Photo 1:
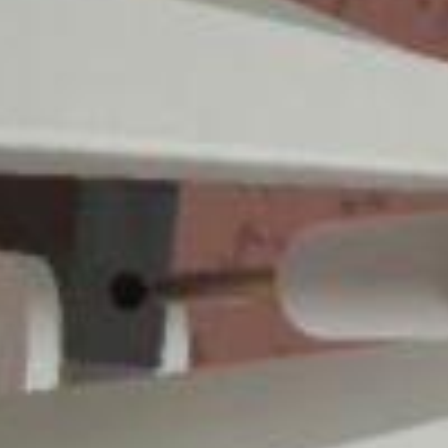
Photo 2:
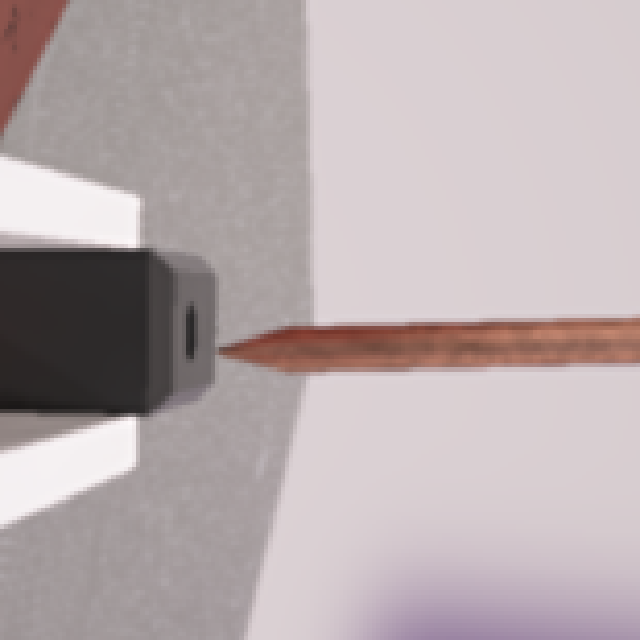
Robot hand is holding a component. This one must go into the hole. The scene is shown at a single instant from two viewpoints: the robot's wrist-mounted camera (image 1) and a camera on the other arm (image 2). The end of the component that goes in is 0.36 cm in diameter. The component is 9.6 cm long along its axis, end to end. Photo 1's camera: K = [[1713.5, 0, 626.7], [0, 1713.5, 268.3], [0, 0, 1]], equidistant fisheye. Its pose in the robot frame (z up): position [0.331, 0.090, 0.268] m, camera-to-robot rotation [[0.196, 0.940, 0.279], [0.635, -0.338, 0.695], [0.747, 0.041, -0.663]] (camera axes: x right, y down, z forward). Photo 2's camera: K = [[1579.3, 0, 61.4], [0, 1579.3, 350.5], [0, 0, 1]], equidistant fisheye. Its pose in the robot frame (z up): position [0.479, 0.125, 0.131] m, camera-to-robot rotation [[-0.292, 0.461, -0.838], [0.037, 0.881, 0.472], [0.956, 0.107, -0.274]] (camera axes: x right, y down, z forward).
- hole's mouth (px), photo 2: (190, 332)
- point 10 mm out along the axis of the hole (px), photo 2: (319, 334)
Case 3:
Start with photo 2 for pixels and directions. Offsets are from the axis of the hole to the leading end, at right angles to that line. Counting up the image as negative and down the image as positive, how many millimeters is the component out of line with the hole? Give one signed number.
+1.5 mm
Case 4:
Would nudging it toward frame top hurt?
No
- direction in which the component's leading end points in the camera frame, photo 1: [-0.66, 0.03, 0.75]
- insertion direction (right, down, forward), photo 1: [-0.69, -0.02, 0.73]
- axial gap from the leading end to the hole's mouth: 2.0 mm
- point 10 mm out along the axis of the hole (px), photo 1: (171, 293)
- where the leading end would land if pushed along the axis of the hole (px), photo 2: (191, 351)
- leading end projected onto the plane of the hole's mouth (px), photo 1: (140, 289)
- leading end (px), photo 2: (217, 351)
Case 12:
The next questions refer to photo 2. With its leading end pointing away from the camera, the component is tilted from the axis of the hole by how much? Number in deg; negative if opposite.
-3
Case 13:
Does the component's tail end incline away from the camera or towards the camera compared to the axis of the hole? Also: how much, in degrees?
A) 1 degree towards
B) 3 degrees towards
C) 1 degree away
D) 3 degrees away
D
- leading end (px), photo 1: (149, 290)
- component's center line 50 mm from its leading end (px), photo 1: (402, 276)
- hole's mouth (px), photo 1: (128, 290)
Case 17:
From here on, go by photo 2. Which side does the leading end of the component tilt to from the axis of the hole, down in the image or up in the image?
down
